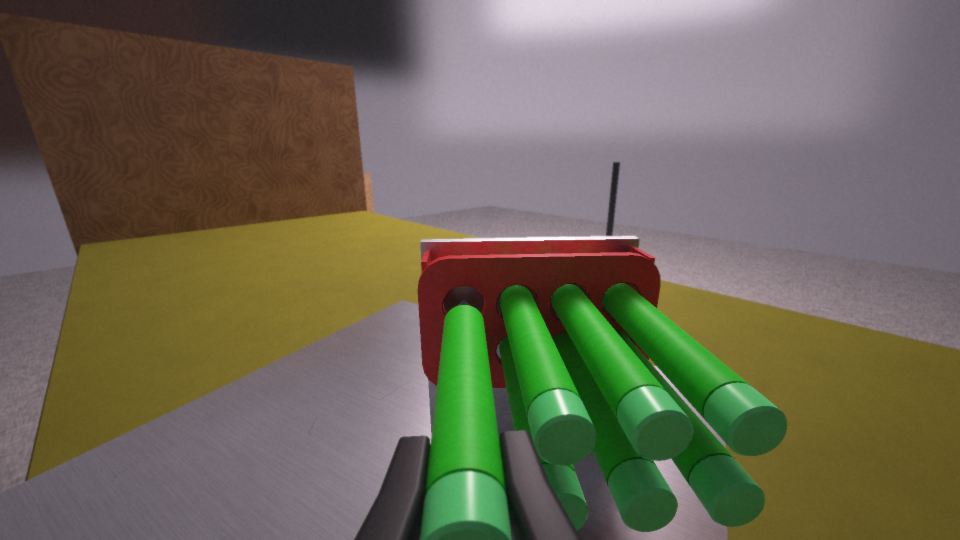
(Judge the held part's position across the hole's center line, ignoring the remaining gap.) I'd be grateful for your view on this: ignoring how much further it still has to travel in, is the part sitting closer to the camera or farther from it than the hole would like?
closer

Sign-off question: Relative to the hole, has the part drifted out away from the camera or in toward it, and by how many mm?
In toward the camera, 3.4 mm

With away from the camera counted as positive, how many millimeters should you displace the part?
3.4 mm
